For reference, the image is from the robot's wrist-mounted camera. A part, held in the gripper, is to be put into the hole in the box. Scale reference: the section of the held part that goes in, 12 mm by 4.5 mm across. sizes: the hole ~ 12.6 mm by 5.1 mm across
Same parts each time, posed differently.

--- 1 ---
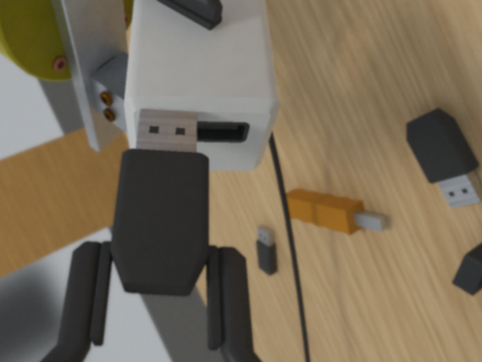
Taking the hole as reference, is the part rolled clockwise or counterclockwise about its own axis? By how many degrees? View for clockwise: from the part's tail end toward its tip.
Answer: Clockwise, 2°

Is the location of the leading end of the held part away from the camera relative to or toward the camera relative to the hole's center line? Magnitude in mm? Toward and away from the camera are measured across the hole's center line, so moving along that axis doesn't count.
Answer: Toward, 6 mm

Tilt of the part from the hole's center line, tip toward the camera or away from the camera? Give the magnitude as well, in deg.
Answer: 0°

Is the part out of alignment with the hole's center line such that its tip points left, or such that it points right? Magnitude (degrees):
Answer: Right, 2°
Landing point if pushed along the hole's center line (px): (168, 115)

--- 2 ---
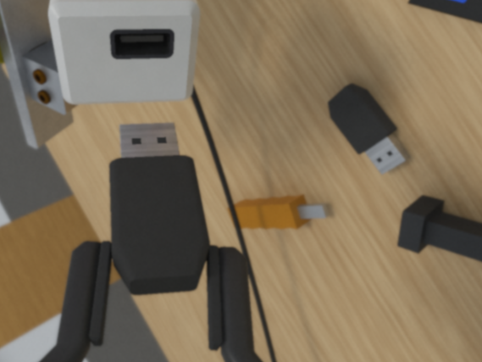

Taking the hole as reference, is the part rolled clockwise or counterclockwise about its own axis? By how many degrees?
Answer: 0°

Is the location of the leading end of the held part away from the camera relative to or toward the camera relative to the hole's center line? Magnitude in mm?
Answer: Away, 11 mm

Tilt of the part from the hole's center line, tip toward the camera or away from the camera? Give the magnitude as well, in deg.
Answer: Toward, 3°

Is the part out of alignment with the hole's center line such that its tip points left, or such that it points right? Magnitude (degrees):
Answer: Right, 1°
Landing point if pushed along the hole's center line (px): (141, 86)

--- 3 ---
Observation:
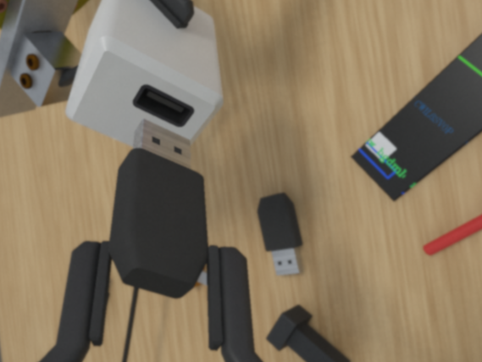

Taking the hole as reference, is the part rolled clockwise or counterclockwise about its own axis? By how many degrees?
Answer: 0°

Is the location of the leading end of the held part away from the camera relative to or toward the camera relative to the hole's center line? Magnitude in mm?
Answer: 0 mm

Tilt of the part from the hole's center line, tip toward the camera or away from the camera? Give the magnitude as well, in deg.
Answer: 0°

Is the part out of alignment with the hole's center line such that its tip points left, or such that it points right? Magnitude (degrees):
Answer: 0°
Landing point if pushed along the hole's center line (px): (163, 106)
